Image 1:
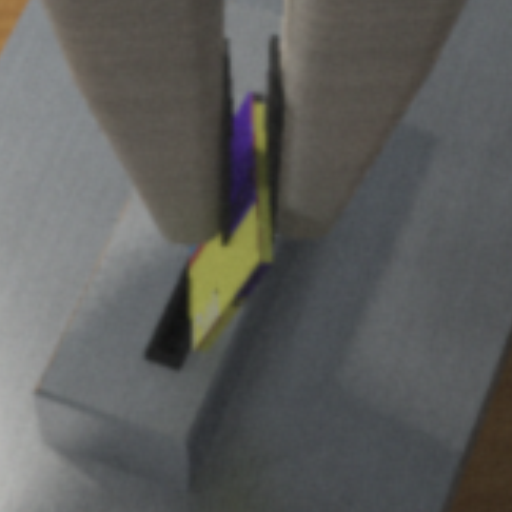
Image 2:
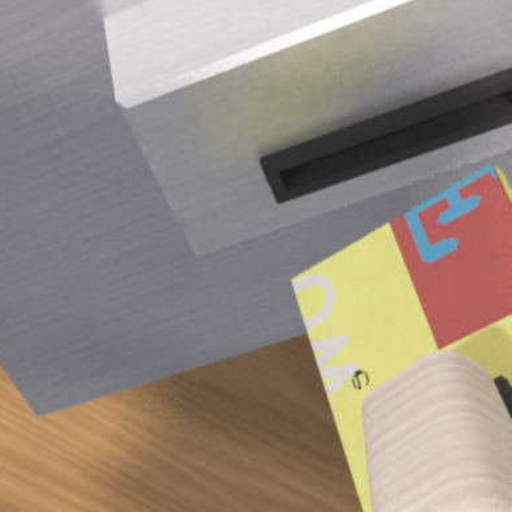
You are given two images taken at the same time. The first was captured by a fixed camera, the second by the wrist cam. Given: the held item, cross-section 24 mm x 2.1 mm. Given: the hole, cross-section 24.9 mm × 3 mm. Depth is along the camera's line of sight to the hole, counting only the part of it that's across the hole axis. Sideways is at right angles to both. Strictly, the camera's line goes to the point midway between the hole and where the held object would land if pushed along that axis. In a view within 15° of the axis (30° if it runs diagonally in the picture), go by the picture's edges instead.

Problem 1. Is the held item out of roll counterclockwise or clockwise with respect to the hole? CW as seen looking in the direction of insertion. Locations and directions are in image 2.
counterclockwise
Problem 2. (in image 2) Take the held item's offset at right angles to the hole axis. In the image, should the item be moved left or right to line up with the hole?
Right
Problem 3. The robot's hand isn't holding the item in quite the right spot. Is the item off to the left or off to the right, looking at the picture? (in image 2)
It's off to the left.
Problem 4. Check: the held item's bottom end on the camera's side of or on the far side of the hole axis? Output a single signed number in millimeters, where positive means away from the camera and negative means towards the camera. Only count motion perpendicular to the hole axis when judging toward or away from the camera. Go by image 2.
1.4
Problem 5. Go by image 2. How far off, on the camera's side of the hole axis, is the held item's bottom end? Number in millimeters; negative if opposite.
-1.4
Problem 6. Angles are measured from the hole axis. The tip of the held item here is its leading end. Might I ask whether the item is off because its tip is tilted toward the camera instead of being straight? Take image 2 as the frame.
Yes
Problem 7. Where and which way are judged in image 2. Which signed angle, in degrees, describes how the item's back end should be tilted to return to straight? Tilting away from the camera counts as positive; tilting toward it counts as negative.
-16°
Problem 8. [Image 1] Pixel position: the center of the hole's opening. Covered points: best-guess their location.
(196, 284)
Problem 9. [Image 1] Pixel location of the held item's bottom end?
(196, 274)
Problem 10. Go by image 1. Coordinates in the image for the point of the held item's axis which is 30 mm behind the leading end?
(256, 183)
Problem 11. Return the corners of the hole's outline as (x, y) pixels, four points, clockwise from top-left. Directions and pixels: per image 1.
(217, 216), (235, 222), (174, 355), (155, 349)
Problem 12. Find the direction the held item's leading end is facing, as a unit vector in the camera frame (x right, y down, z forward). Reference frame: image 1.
[-0.22, 0.26, 0.94]
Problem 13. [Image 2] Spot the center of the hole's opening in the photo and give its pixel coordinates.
(395, 142)
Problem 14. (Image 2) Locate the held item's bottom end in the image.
(390, 226)
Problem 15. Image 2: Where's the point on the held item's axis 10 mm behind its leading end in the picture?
(424, 314)
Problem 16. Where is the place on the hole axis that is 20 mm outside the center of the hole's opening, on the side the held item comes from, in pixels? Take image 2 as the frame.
(456, 274)
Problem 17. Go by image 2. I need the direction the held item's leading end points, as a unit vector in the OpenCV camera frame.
[-0.11, -0.78, 0.61]
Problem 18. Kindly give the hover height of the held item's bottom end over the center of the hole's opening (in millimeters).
10.0 mm
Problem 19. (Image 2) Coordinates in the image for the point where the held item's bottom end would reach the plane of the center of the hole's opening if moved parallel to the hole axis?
(364, 164)
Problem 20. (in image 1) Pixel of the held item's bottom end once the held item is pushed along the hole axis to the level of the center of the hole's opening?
(196, 308)
